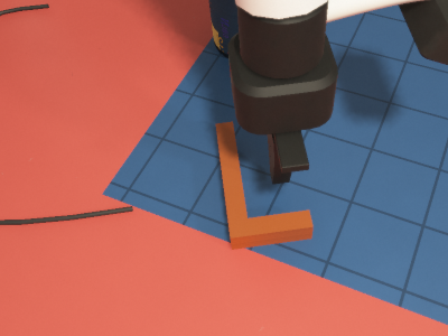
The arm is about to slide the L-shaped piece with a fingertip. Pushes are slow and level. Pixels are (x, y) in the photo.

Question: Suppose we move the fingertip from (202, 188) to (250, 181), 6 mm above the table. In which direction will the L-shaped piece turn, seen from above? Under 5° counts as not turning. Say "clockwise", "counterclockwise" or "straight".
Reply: clockwise
